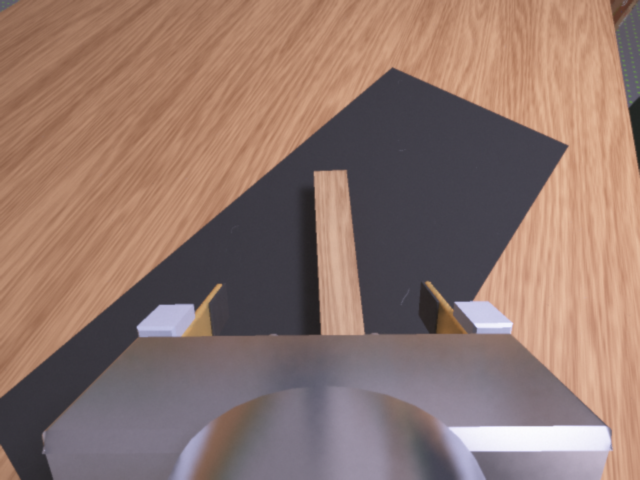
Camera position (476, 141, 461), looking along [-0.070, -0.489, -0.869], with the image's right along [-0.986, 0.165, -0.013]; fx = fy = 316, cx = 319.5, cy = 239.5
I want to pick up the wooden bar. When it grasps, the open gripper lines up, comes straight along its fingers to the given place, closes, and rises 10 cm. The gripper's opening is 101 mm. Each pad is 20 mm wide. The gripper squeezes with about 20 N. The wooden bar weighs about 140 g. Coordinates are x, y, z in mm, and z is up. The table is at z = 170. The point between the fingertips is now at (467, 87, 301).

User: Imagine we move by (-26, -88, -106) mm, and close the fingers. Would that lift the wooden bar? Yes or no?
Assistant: Yes

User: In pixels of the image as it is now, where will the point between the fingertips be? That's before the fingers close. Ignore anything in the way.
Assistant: (335, 244)
